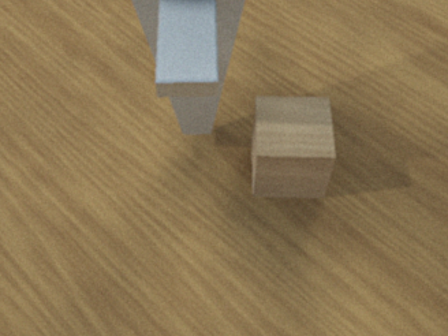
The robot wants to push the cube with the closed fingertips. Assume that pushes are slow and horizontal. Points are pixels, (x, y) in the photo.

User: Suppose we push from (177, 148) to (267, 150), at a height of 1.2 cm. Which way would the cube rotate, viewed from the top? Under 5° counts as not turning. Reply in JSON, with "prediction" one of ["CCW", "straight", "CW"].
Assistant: {"prediction": "straight"}

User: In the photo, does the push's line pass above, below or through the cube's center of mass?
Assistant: Through it

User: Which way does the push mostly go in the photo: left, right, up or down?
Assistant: right
